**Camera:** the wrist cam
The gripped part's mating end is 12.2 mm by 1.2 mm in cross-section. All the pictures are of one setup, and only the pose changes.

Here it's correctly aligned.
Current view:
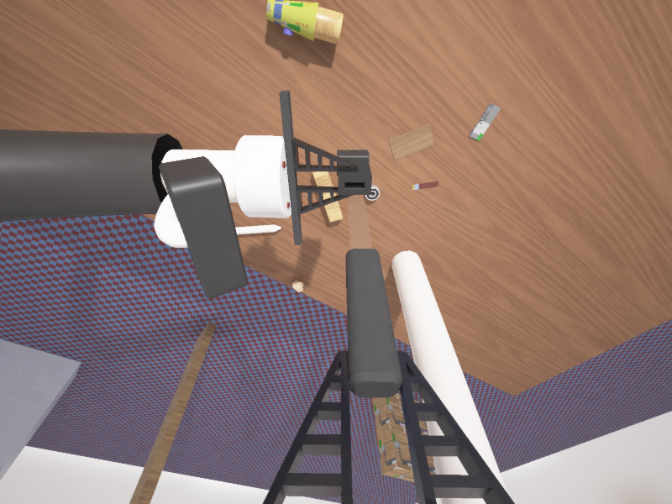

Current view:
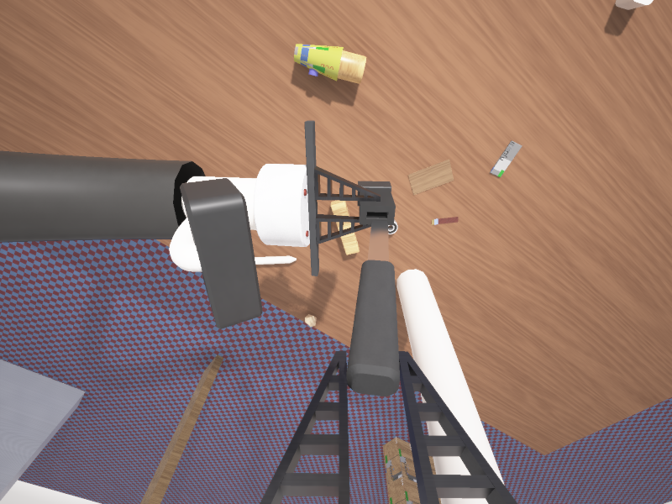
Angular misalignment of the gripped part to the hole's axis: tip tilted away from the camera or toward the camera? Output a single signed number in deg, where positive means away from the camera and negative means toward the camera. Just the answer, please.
2
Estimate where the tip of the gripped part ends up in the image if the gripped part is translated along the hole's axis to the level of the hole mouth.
[379, 219]
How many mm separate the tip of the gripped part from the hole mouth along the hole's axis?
3.2 mm

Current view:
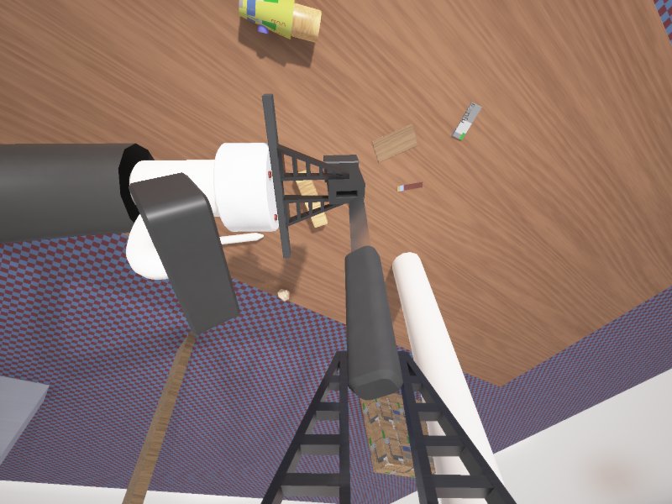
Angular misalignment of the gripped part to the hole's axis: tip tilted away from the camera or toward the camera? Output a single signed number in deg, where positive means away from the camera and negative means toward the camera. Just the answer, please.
1
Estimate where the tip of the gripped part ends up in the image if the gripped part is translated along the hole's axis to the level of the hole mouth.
[355, 195]
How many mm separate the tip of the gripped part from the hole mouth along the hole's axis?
5.2 mm

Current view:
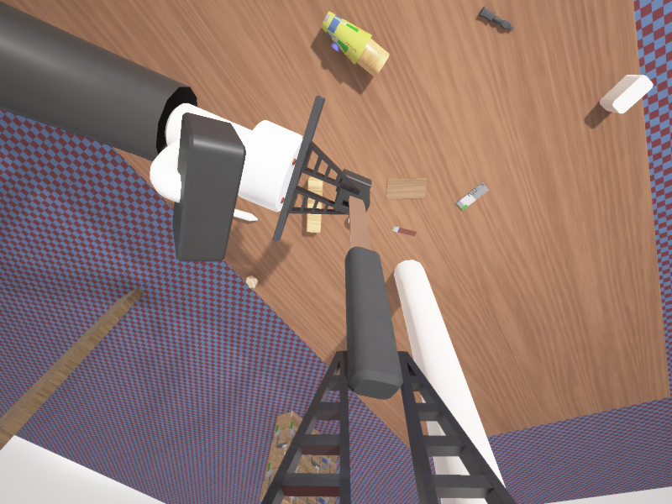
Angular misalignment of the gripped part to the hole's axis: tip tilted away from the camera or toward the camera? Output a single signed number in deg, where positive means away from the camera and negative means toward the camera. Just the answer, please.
-4
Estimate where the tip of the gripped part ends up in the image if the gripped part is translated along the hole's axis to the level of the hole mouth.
[356, 188]
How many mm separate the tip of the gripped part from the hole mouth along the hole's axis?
20.8 mm

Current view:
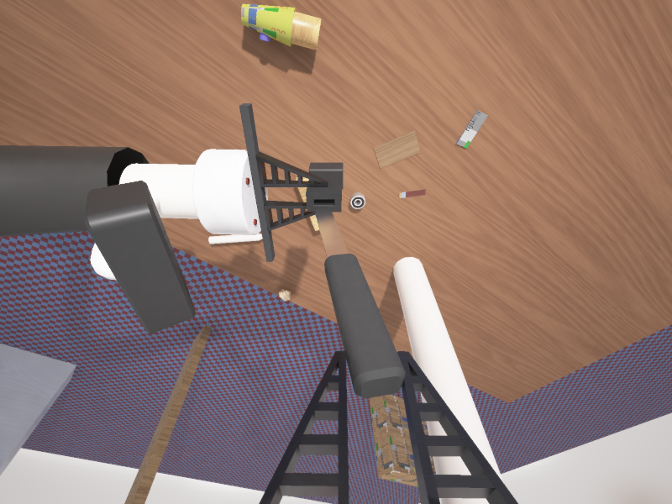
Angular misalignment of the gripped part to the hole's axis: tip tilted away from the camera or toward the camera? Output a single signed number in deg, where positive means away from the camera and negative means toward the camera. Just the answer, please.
5
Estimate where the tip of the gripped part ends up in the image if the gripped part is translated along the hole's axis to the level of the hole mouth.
[322, 205]
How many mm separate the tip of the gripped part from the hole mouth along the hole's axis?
5.8 mm

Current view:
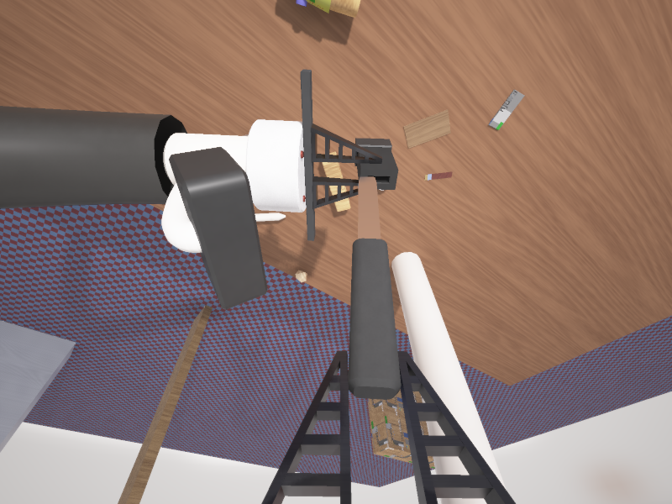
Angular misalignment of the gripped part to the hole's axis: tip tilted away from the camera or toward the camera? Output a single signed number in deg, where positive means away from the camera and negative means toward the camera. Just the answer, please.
-3
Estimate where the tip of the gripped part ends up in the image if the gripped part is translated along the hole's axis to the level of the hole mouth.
[366, 173]
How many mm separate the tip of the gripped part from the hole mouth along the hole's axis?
7.1 mm

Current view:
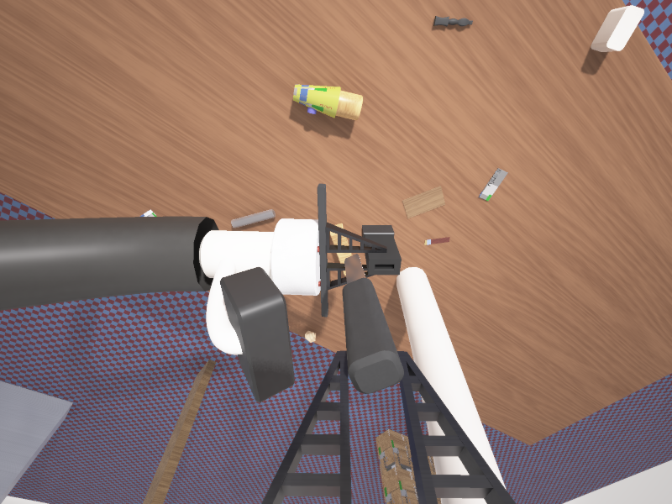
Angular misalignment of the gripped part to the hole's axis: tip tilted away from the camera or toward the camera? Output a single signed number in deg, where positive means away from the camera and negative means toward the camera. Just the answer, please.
15
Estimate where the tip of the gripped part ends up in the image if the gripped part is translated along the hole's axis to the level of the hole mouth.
[351, 254]
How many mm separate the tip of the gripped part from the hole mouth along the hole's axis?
2.9 mm

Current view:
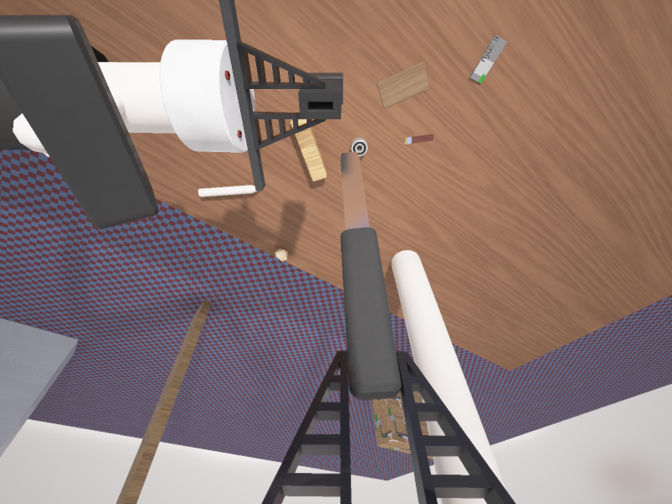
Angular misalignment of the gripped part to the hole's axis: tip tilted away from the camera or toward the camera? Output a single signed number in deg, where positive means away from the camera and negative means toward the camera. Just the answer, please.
-12
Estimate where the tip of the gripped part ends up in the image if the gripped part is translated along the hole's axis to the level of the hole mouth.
[348, 145]
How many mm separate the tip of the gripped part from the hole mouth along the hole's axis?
Unclear when looking along the axis: roughly 0 to 21 mm. A look from the side would settle it.
